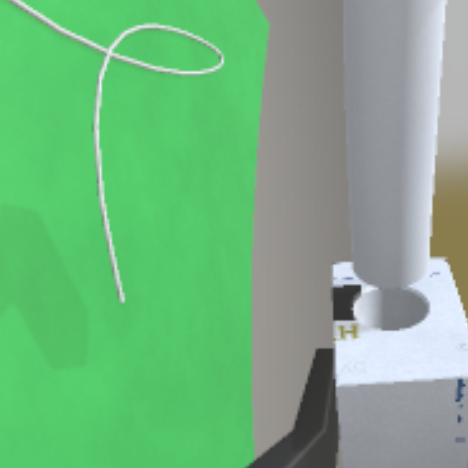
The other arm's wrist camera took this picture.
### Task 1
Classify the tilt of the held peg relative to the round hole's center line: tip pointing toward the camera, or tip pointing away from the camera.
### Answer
Away

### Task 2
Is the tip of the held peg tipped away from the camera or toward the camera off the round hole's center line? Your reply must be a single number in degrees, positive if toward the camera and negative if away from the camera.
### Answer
-7

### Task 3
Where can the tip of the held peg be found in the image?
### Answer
(390, 268)

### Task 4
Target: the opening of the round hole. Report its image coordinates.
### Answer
(390, 305)

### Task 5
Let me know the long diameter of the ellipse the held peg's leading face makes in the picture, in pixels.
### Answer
64 px

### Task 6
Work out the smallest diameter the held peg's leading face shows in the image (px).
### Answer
40 px

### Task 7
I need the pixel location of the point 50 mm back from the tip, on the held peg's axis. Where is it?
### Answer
(393, 22)

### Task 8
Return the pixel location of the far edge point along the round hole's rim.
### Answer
(390, 285)

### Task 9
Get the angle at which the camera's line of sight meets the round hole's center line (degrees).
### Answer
54°

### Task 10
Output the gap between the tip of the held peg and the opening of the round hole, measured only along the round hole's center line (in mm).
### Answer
9 mm

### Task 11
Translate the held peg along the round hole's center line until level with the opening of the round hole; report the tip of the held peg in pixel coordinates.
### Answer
(390, 305)
